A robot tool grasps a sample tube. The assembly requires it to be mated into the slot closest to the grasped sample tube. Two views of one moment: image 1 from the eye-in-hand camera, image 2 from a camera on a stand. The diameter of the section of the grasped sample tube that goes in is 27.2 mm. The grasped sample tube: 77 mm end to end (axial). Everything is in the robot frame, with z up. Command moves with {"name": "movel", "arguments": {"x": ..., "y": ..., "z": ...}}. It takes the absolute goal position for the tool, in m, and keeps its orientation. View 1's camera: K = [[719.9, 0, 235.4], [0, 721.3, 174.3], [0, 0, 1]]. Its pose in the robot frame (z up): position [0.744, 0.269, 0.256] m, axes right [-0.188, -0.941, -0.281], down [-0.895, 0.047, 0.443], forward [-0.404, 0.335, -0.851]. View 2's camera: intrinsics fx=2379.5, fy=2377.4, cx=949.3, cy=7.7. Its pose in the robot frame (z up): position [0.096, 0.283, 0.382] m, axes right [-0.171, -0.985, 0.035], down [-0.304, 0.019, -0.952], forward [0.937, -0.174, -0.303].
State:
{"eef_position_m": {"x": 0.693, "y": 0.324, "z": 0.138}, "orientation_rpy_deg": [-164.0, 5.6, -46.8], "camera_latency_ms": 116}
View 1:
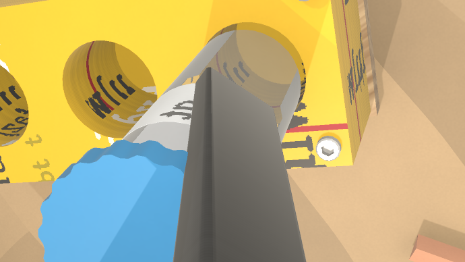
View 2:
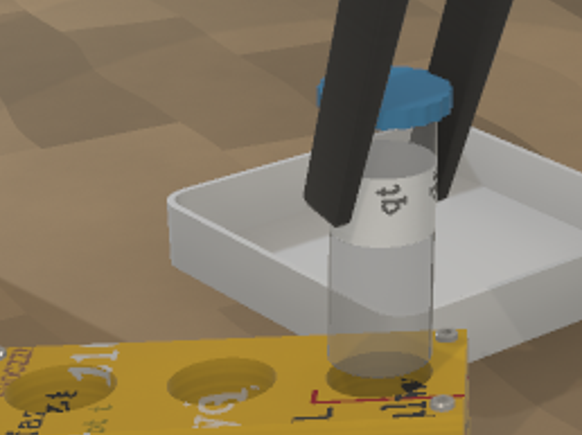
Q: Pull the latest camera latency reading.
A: 116 ms
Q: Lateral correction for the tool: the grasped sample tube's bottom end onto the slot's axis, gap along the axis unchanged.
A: {"name": "movel", "arguments": {"x": 0.693, "y": 0.324, "z": 0.138}}
